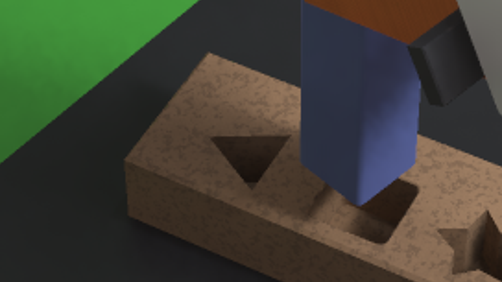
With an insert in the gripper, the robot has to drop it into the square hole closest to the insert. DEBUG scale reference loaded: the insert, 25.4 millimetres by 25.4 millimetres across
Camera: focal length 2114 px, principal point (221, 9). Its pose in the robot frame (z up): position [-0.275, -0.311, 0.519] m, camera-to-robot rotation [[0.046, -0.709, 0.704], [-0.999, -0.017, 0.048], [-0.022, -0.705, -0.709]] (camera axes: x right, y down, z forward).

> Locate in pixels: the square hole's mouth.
(363, 199)
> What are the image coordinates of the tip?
(357, 160)
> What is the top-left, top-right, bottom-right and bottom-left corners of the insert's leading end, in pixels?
(296, 160), (356, 115), (418, 161), (358, 208)
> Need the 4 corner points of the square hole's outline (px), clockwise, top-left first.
(344, 155), (421, 186), (383, 245), (305, 213)
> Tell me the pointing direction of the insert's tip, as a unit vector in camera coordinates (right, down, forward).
[0.02, 0.71, 0.71]
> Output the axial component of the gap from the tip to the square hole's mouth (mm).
16.4 mm
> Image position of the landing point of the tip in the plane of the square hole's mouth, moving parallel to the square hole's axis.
(356, 196)
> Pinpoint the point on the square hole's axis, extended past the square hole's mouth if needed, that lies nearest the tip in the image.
(365, 164)
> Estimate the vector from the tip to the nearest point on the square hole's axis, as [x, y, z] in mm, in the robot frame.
[-1.3, -2.2, 0.0]
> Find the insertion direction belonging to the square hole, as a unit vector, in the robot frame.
[0.00, 0.00, -1.00]
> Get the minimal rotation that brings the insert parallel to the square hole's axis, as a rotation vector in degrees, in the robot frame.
[0, 0, 0]
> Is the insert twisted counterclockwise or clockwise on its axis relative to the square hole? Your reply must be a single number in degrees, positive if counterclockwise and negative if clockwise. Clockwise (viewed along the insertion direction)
-17.6
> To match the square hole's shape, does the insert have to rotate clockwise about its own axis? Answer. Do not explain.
No
